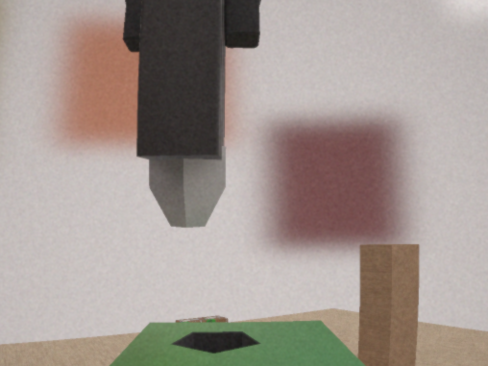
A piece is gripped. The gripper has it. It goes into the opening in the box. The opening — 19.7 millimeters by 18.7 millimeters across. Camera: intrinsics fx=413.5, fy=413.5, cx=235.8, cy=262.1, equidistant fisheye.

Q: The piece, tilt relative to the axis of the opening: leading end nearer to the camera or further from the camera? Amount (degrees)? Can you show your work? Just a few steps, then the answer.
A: Leading end at [188, 225]
50 mm back along its center line: [191, 13]
If it were straight, that would be at [189, 24]
The difference has a component of 12.3 px nearer to the camera
At about 1.98 px/mm, that's 12.3 / 1.98 = 6.2 mm
Its back end leans asin(6.2 / 50) = 7° that way, so its leading end points further from the camera
Answer: further, 7°
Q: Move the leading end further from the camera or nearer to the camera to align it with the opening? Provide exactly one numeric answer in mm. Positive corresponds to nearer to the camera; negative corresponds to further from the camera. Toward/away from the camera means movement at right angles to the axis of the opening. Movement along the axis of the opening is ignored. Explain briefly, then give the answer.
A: Leading end at [188, 225], opening at [216, 340]
Gap along the axis ≈ 26.4 mm
Pushed straight in, it lands at [191, 340]
Its miss has a component of 0.6 px further from the camera
Scale that way ≈ 1.1 px/mm
Offset = 0.6 / 1.1 = 0.5 mm
Answer: 0.5
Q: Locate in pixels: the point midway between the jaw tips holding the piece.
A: [191, 42]
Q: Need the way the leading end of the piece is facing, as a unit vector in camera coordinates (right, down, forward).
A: [-0.01, 0.98, 0.19]
